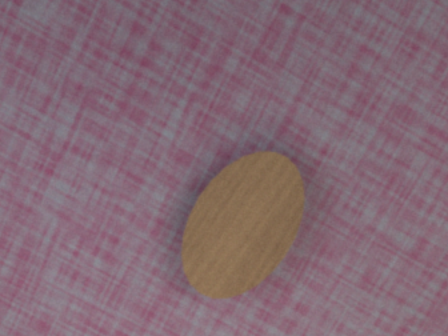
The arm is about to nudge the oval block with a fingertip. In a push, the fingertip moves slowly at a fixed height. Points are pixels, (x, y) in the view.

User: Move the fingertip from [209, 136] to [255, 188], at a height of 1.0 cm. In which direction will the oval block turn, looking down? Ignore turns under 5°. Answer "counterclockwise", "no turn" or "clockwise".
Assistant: clockwise
